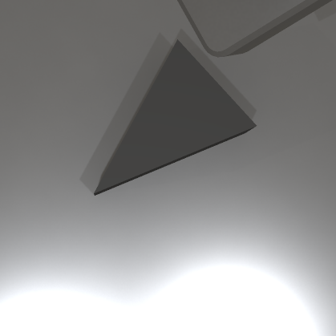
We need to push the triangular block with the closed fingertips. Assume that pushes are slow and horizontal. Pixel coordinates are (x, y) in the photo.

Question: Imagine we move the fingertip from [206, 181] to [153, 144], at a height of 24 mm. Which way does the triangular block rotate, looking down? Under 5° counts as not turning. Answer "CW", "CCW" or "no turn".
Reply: CW
